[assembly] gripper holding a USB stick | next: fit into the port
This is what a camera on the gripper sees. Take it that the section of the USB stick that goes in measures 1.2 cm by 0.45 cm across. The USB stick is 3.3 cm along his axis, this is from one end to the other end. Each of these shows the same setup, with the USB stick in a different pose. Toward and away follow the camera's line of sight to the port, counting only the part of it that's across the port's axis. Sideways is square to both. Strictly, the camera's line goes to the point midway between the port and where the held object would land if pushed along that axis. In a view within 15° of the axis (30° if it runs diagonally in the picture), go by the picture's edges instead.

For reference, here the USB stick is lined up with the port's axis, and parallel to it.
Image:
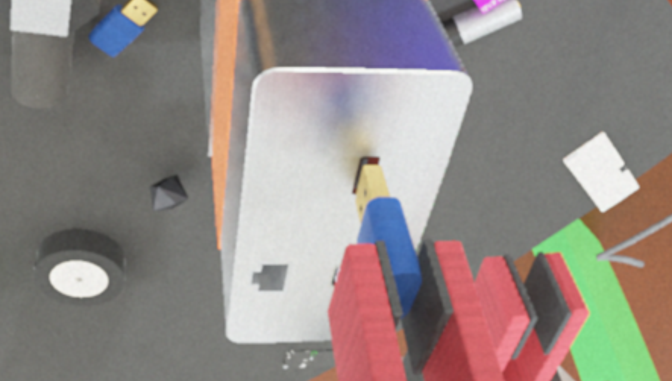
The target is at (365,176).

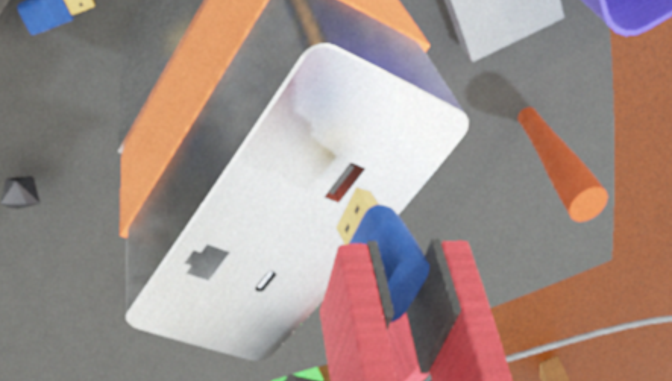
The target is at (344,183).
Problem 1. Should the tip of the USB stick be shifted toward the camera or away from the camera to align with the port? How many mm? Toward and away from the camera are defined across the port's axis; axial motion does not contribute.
0.2 mm toward
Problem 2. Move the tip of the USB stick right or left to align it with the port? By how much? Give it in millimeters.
0.2 mm right
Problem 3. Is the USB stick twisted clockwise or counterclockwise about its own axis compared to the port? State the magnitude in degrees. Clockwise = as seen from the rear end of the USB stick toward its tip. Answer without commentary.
6° counterclockwise

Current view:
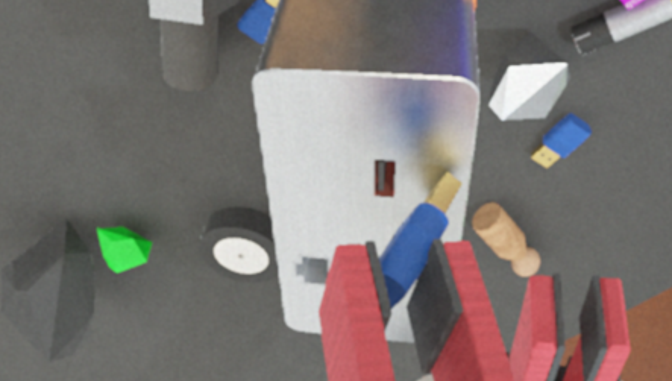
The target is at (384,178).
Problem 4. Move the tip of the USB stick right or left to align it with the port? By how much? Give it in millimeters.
14.3 mm left
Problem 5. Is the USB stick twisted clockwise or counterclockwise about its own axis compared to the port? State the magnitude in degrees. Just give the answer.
23° clockwise

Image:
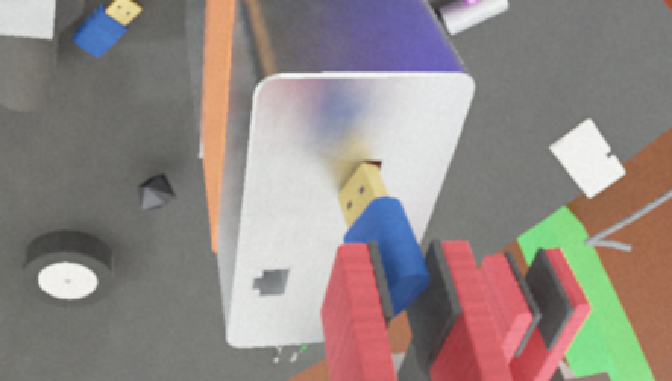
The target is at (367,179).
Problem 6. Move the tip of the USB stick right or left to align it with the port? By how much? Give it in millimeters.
2.6 mm right
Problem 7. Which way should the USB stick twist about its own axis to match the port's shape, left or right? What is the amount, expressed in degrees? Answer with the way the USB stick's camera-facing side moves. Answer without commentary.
22° left

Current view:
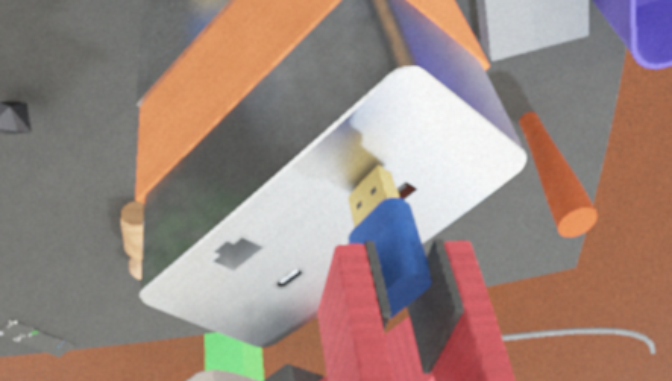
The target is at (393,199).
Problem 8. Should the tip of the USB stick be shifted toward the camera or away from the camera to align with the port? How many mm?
9.4 mm away
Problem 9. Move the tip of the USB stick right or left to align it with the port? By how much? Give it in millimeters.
4.9 mm right
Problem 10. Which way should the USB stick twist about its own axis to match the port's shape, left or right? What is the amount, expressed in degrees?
7° right

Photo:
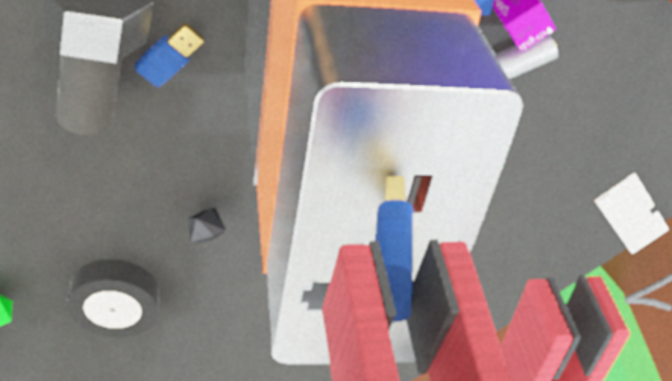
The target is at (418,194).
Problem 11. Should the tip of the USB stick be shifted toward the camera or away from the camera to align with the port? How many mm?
3.6 mm away
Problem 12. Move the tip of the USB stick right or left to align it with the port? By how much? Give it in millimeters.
5.3 mm right
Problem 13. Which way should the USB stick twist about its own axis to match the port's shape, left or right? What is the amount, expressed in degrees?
13° right

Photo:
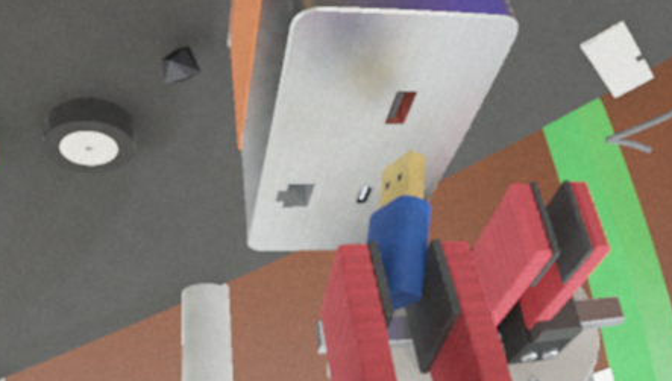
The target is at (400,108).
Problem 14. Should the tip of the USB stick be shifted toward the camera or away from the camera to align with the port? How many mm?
4.8 mm toward
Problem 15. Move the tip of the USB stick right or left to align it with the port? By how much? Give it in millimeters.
1.9 mm right
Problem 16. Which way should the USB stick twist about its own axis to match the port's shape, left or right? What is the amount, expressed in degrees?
17° left

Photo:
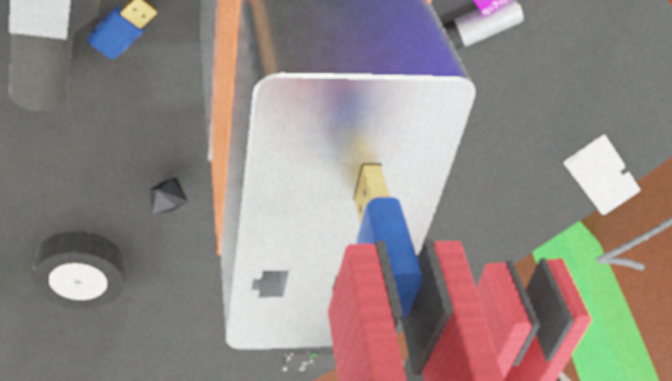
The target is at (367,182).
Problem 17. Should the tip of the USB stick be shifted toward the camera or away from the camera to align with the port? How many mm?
0.1 mm toward
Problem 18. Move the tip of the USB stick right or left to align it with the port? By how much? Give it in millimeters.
0.1 mm right
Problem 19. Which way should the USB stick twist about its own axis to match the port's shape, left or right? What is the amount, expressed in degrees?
0°
